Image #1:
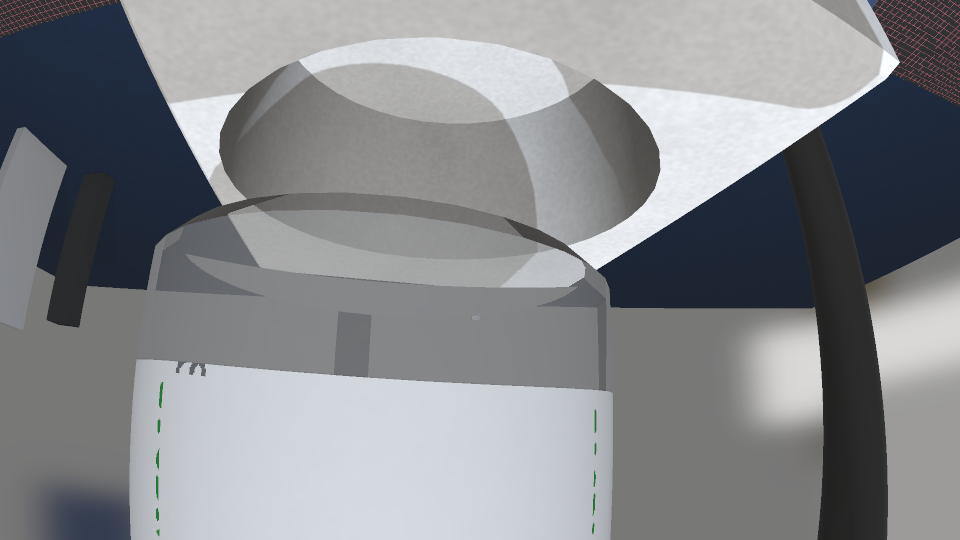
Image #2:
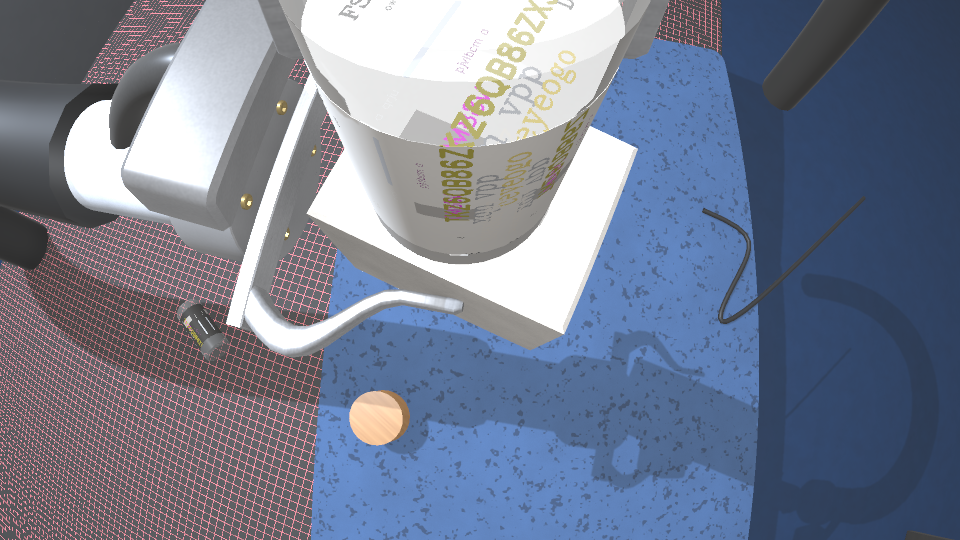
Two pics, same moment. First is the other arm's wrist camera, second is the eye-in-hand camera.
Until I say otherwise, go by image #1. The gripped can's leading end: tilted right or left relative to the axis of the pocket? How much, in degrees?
right, 0.1°
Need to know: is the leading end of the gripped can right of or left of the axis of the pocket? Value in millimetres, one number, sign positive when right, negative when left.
-5.0
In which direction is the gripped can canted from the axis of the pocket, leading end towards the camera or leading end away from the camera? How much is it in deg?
towards, 0.5°
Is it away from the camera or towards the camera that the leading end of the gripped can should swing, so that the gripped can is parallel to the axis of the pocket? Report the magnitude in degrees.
away, 0.5°
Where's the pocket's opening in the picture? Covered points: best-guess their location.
(437, 191)
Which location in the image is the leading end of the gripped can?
(380, 278)
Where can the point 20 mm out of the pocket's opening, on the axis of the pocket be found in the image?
(428, 388)
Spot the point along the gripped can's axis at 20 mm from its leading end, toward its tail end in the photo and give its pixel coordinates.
(370, 488)
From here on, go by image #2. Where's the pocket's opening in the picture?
(467, 176)
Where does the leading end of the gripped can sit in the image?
(460, 177)
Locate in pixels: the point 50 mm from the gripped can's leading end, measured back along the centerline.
(462, 39)
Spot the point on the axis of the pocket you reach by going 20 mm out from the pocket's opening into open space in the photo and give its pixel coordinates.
(468, 139)
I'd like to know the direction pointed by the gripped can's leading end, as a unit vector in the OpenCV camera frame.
[-0.04, 0.22, 0.97]
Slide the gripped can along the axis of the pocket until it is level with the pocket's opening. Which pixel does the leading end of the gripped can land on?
(460, 193)
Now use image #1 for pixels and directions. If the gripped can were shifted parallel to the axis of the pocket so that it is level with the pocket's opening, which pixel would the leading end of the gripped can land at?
(389, 188)
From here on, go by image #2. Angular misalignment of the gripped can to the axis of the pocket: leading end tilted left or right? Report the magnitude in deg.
left, 0.4°
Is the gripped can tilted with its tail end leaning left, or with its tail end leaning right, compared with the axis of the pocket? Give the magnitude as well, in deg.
right, 0.4°
